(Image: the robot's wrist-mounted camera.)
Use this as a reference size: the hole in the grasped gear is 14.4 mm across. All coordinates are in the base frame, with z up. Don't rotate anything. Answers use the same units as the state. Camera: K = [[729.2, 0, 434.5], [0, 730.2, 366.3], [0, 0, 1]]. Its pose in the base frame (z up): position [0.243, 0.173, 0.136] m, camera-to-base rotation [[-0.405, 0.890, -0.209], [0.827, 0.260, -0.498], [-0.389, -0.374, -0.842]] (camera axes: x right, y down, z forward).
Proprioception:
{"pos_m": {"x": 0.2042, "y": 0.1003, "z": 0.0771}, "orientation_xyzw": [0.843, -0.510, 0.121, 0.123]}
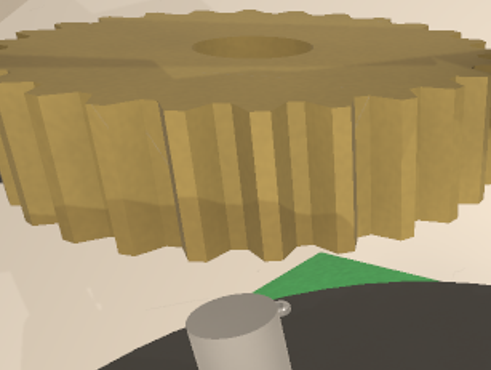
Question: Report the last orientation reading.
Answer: [0.843, -0.510, 0.121, 0.123]
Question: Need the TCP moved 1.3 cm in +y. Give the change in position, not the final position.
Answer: {"x": 0.0000, "y": 0.0130, "z": 0.0000}
